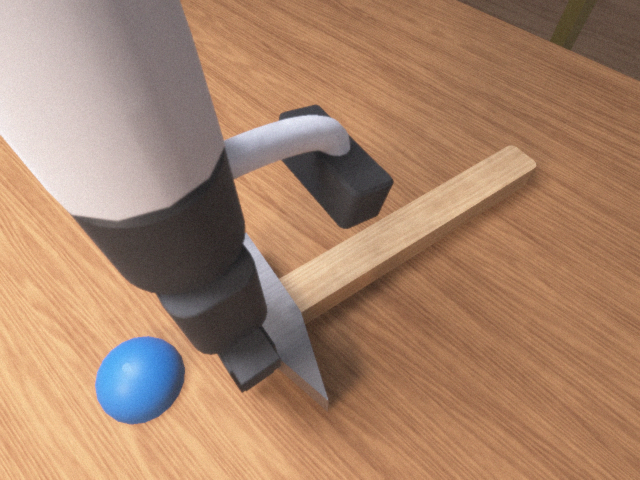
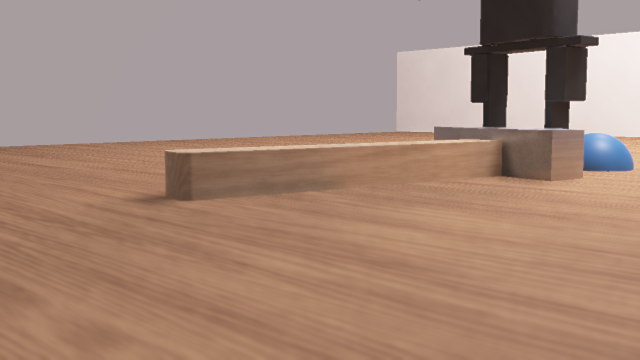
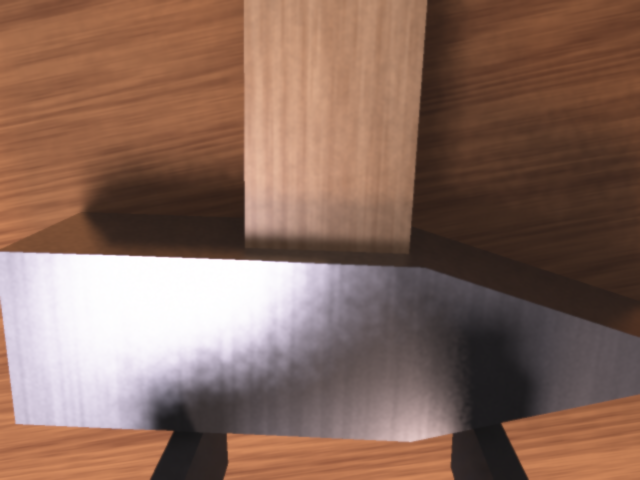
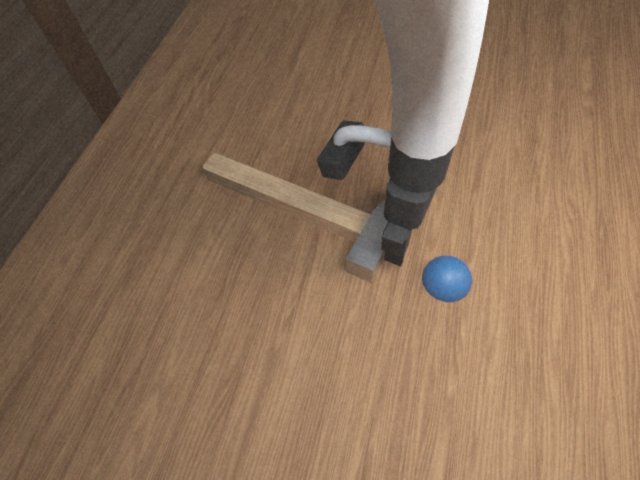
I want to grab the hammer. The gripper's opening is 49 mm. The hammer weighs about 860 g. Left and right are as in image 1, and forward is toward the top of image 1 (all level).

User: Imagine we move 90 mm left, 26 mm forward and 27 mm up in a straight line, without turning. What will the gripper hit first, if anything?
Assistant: Nothing
